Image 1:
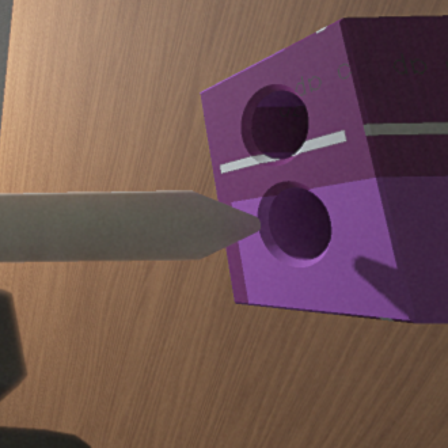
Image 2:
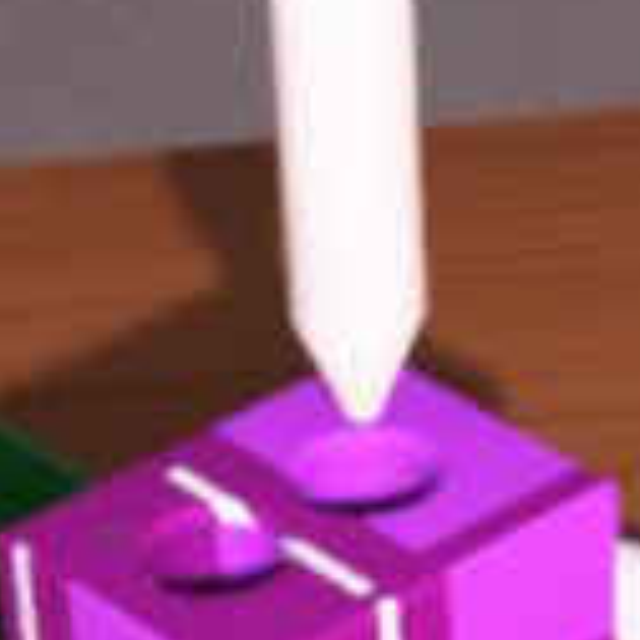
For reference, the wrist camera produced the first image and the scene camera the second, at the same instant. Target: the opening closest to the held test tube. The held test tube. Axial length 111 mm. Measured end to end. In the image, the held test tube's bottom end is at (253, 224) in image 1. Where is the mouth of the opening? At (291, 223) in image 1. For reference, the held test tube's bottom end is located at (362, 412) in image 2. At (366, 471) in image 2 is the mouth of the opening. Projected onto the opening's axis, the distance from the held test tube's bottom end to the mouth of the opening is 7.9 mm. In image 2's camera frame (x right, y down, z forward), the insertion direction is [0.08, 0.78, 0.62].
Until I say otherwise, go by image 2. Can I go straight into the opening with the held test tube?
Yes. It's lined up and straight, so guide it straight in.
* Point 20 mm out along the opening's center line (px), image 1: (197, 225)
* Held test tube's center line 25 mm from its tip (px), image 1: (137, 225)
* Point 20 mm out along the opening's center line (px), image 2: (357, 318)
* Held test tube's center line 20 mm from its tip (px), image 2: (354, 256)
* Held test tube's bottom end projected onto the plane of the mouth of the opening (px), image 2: (366, 471)
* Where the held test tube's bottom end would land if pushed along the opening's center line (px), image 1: (291, 223)
